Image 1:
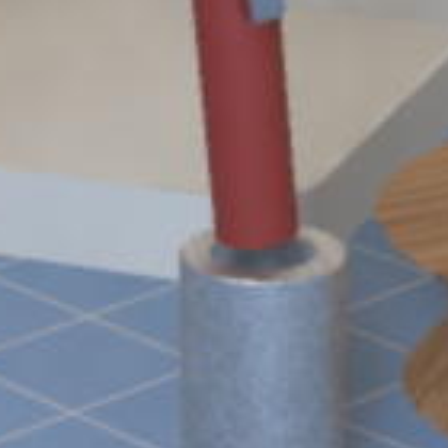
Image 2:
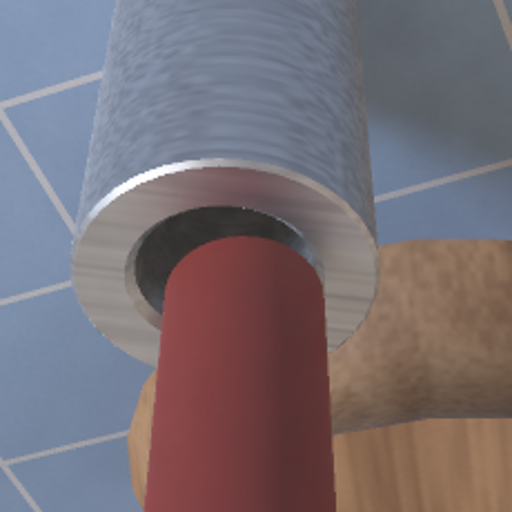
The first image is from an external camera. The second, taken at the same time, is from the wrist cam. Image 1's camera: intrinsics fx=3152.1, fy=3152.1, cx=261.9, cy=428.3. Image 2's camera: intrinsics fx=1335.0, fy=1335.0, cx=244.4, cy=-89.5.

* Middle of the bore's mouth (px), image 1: (263, 250)
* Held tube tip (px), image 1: (256, 232)
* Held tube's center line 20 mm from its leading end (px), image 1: (244, 99)
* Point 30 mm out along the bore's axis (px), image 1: (264, 47)
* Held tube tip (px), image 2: (244, 299)
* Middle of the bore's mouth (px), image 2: (224, 280)
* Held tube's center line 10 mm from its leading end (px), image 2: (242, 402)
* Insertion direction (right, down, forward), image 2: [0.02, -0.52, 0.85]
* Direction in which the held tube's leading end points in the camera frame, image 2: [0.01, -0.44, 0.90]
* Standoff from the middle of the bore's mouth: 2 mm
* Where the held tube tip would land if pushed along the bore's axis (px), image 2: (245, 276)
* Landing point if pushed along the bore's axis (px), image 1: (256, 247)

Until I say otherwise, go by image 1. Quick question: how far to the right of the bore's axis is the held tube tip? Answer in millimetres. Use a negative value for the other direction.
-1

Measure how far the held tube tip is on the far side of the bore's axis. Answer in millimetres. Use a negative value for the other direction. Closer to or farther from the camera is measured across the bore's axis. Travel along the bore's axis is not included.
1

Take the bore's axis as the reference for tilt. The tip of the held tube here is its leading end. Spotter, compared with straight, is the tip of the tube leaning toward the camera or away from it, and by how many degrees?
Away from the camera, 2°

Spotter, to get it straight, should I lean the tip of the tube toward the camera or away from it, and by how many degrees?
Toward the camera, 2°

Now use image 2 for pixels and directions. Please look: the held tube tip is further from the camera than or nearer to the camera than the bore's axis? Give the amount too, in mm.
0 mm

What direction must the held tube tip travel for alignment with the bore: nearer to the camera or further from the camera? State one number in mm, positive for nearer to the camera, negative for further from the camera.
0
